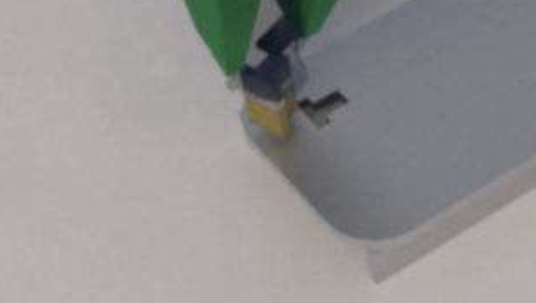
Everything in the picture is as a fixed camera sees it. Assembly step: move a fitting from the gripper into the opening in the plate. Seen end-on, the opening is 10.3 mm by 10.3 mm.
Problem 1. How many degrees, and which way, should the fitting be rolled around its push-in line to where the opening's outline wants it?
20° clockwise.
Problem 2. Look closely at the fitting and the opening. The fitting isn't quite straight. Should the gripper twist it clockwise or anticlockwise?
clockwise
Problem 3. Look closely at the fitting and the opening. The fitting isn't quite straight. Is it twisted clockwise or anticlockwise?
anticlockwise
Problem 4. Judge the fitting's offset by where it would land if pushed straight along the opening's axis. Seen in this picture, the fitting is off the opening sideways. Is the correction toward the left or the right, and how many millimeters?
Toward the right, 11.0 mm
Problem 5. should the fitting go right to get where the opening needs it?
yes
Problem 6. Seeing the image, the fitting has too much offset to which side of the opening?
The left
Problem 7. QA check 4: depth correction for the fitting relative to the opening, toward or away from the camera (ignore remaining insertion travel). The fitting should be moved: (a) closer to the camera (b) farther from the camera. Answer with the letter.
b
